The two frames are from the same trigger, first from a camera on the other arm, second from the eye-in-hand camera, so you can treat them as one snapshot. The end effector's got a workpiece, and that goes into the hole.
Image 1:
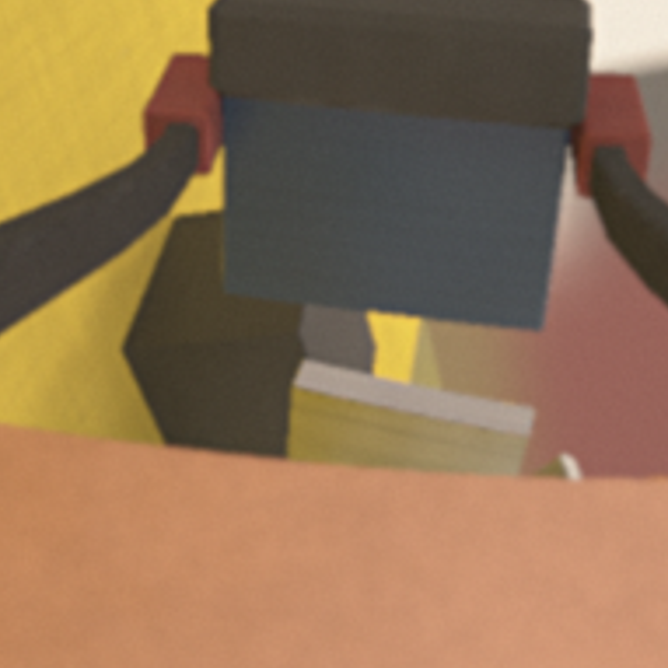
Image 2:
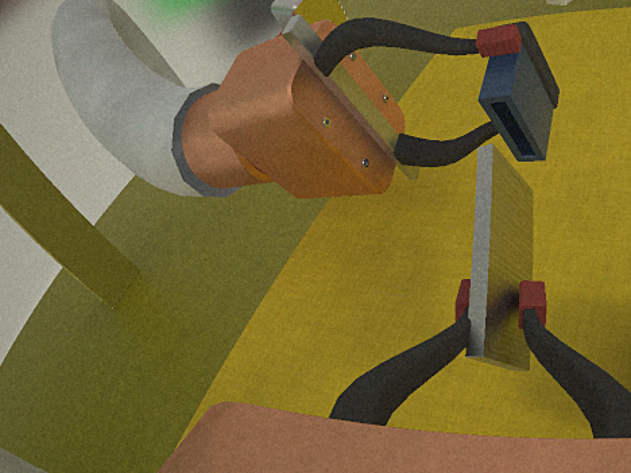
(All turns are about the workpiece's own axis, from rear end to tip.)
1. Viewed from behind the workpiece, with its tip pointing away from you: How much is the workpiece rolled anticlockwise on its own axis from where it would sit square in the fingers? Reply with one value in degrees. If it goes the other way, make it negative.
24

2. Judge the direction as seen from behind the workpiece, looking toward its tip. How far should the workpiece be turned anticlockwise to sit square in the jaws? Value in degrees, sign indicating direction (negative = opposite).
-24

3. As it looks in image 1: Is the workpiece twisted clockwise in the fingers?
Yes

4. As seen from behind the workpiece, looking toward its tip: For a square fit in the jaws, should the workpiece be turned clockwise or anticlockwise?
Clockwise
